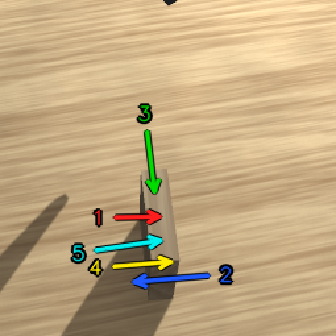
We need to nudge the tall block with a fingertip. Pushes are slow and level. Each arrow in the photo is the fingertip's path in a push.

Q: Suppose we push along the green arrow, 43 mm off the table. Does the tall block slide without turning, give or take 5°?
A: Yes

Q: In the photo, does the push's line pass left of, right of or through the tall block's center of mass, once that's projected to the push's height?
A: Through it

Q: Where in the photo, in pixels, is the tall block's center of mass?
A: [157, 236]

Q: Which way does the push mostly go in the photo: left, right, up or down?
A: down

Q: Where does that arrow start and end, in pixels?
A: From [147, 132] to [154, 191]
